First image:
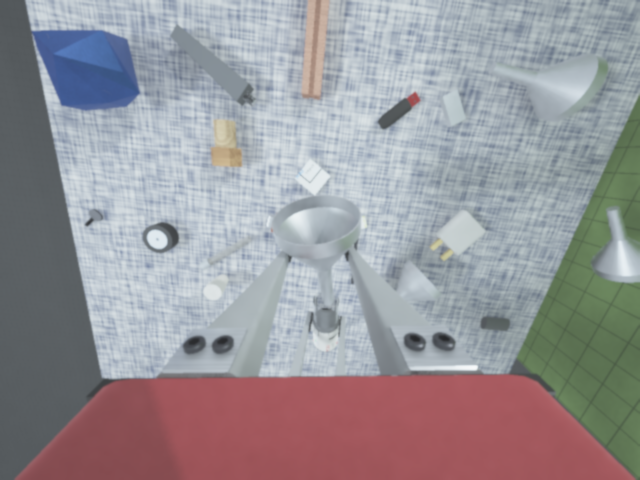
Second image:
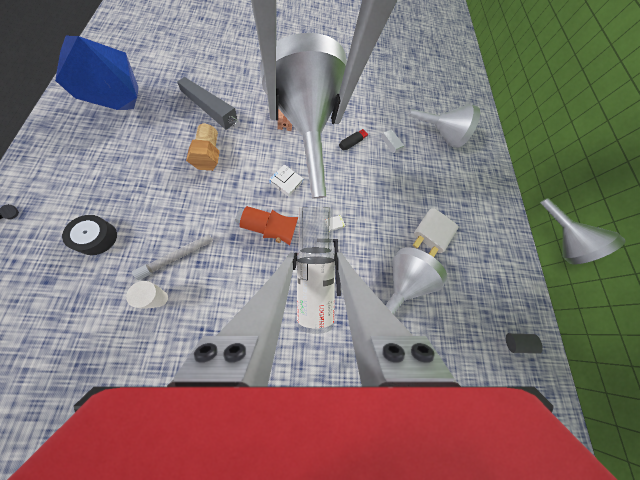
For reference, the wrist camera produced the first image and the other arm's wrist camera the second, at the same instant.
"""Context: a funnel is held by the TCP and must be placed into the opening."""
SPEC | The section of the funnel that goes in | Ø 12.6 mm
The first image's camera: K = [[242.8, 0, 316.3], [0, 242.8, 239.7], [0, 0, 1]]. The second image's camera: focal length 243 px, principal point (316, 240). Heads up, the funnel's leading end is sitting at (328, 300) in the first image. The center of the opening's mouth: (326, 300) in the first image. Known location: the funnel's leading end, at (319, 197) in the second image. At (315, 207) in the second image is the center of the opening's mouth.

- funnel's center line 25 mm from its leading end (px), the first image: (325, 281)
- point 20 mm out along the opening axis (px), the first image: (326, 287)
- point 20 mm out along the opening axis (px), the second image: (315, 178)
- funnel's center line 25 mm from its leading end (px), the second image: (314, 160)
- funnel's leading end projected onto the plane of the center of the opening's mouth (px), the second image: (319, 207)
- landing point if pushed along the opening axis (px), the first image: (328, 304)

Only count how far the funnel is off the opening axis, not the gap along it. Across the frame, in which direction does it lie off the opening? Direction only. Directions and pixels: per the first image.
right

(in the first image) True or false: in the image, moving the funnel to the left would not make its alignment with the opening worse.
True

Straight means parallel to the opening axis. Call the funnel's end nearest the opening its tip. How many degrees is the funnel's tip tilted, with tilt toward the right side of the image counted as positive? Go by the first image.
6°

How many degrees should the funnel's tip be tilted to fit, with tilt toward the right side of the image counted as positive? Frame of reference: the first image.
-6°

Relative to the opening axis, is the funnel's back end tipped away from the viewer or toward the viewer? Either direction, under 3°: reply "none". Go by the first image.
away

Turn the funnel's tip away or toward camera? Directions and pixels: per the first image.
away

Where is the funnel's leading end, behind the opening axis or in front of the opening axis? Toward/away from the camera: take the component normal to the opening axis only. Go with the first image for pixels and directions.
in front

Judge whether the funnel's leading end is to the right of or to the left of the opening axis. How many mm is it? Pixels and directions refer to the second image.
2.4 mm right

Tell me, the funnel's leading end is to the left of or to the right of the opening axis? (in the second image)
right

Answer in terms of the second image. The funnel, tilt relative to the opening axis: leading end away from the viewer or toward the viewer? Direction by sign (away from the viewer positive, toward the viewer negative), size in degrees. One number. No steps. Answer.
-5

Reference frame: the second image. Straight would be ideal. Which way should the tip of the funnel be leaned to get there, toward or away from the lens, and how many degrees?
Away from the lens, 5°
